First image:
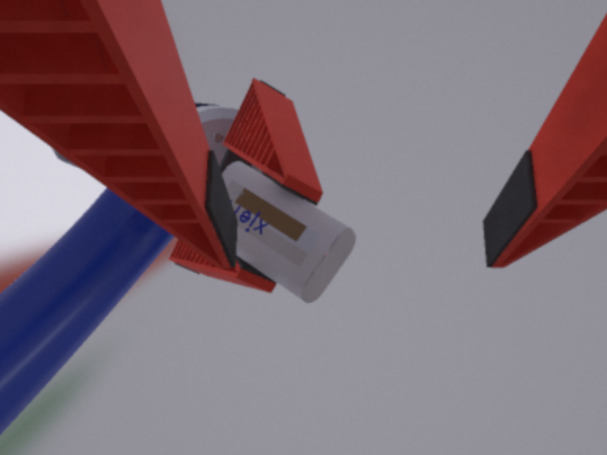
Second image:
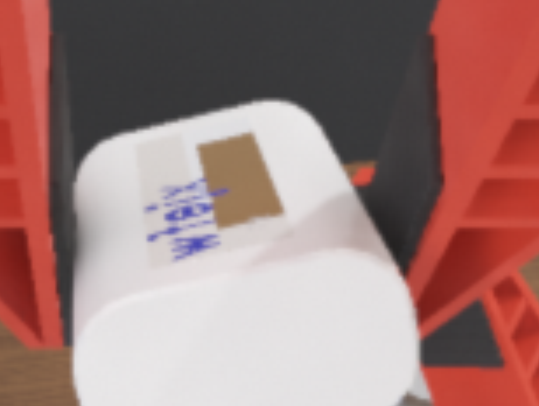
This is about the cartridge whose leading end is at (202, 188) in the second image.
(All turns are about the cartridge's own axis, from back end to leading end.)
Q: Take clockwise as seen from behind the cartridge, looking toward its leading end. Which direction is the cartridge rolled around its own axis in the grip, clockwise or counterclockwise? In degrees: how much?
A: Counterclockwise, 13 degrees

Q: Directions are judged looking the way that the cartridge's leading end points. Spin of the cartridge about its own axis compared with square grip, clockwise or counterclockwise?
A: Counterclockwise

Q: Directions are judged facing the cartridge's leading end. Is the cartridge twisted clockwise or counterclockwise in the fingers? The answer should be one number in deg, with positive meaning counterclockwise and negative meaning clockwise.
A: -13

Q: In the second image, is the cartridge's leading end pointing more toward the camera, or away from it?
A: Away
